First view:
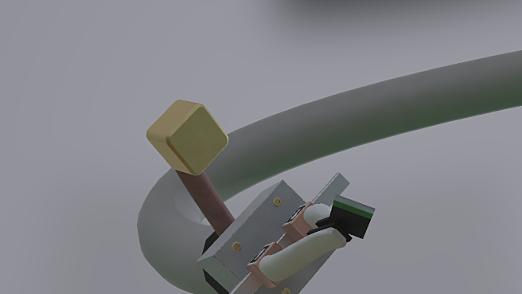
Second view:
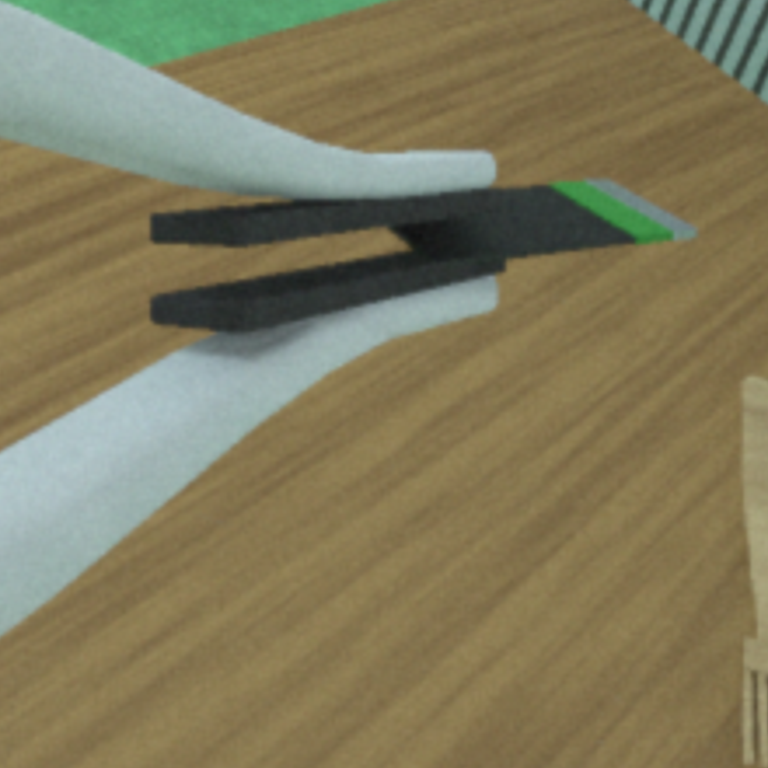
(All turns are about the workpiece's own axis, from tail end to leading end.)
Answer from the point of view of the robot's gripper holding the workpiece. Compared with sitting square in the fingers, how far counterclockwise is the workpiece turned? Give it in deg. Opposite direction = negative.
-19
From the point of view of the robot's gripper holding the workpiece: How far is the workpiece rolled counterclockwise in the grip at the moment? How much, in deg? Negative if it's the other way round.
-19
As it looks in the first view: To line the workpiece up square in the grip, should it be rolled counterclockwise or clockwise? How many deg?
clockwise, 19°
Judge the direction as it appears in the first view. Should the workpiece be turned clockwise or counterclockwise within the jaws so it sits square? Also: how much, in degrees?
clockwise, 19°
